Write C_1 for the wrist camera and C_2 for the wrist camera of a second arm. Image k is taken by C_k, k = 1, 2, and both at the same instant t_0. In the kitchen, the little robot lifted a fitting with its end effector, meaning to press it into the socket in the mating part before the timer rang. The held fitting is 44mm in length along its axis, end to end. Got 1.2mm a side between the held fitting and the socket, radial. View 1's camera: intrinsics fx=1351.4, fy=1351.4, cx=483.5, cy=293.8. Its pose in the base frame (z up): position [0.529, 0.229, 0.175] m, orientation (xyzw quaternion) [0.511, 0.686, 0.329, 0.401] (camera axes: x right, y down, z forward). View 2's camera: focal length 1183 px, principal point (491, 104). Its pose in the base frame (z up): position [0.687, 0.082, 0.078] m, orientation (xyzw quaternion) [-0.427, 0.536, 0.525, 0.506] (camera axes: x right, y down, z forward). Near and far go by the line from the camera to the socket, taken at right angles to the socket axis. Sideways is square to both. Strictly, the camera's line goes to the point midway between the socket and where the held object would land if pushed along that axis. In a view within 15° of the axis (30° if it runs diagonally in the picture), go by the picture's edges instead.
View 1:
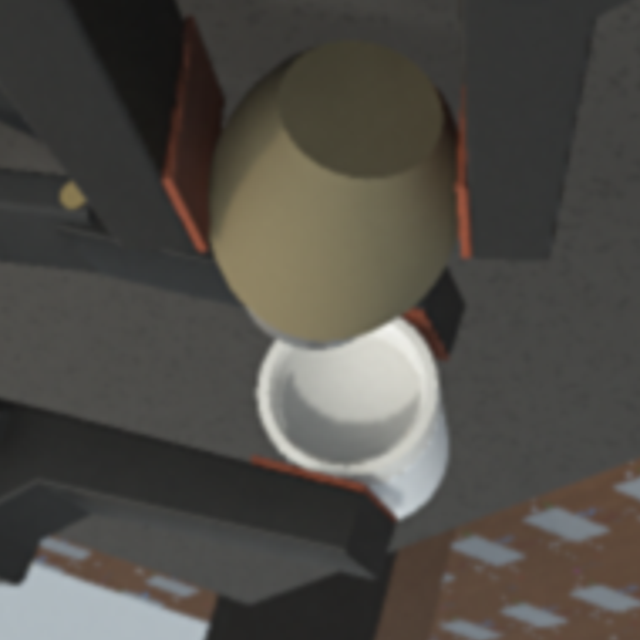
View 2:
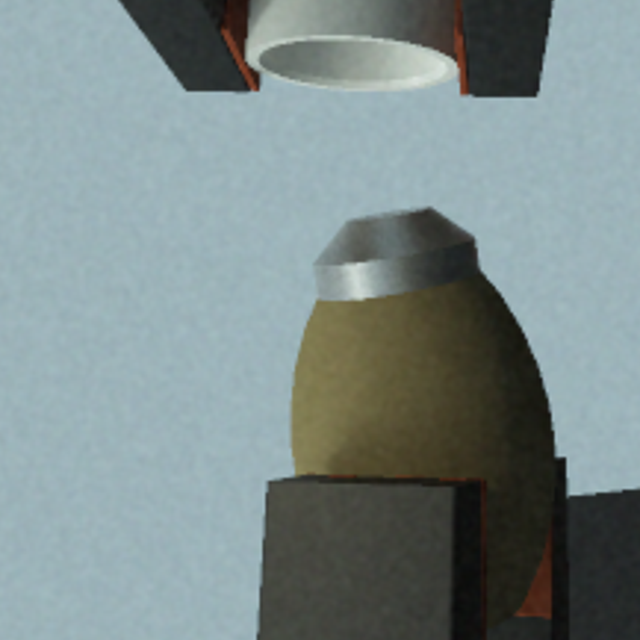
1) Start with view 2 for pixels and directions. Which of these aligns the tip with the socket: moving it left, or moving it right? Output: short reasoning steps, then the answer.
Tip at (388, 214), socket at (353, 66)
Gap along the axis ≈ 18.4 mm
Pushed straight in, it lands at (395, 55)
Its miss has a component of 42.0 px right
Scale that way ≈ 8.55 px/mm
Offset = 42.0 / 8.55 = 4.9 mm
Answer: Left

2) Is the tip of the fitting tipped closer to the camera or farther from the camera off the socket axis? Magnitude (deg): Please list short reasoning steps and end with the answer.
If it were straight, the fitting would be seen about 82° from end-on
It's seen about 93° from end-on
Its rear end leans 93 - 82 = 11° farther from the camera, so its tip points closer to the camera
Answer: 11° closer

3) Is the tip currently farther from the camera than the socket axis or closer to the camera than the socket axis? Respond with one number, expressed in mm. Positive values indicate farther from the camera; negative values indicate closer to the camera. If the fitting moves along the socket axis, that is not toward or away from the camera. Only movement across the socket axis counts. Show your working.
View 2: tip at (388, 214), socket at (353, 66)
View 1: tip at (309, 298), socket at (347, 388)
Let g be the gap along the axis, d the offset away from view 2's camera, and s the offset to the right in view 2
s ≈ 4.9 mm
In view 2 it looks 16.3 mm out along the axis: 0.97 g + 0.26 d = 16.3
In view 1 it looks 12.7 mm out along the axis: 0.31 g - 0.69 d + 0.65 s = 12.7
Solving: g = 18.3 mm, d = -5.6 mm
Answer: -5.6

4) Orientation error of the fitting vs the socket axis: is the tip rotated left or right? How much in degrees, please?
12° left

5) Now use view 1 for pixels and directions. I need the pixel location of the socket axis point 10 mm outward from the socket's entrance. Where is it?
(339, 366)

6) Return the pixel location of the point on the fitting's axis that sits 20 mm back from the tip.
(330, 223)

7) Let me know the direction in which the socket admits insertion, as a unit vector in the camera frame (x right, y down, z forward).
[0.02, 0.35, 0.94]

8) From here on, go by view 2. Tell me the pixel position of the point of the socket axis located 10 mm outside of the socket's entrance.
(348, 148)

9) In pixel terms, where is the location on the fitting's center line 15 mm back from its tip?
(409, 347)

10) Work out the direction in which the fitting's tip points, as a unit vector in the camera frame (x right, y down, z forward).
[-0.16, -0.99, 0.02]

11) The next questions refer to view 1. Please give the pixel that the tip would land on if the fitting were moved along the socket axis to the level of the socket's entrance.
(327, 342)
